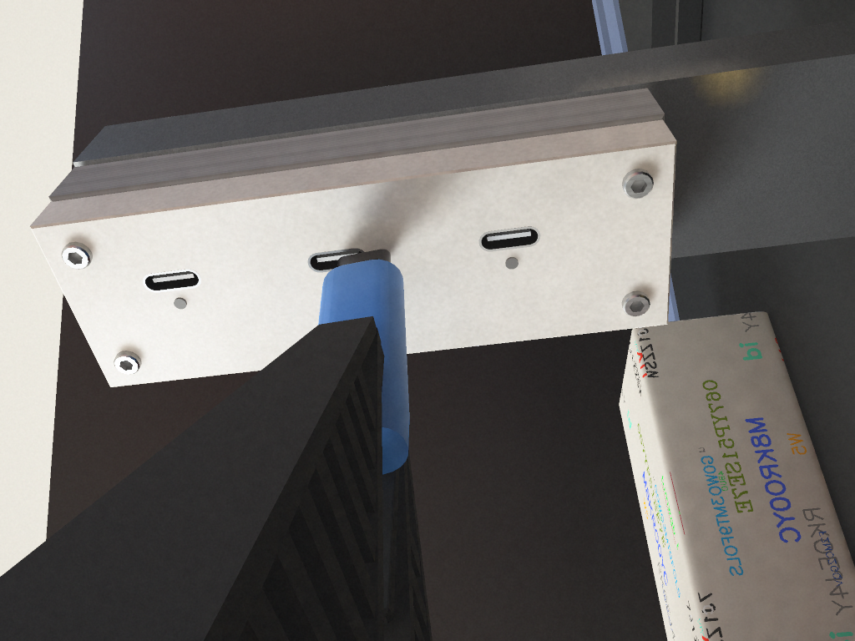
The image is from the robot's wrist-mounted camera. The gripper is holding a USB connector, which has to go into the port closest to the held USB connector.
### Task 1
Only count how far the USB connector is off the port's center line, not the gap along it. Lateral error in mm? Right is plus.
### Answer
4 mm

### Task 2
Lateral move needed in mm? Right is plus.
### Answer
-4 mm

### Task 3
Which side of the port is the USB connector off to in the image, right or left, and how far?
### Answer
Right, 4 mm

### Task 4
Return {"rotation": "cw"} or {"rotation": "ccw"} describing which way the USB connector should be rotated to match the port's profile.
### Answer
{"rotation": "cw"}

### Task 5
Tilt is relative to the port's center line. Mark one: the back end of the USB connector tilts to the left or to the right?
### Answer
right

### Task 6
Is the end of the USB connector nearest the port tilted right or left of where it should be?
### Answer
left

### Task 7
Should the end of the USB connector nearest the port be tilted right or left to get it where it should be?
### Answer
right

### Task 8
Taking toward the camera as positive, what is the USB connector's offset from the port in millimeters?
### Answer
1 mm

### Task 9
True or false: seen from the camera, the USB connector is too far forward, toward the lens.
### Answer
True

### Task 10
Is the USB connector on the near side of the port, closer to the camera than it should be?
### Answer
Yes
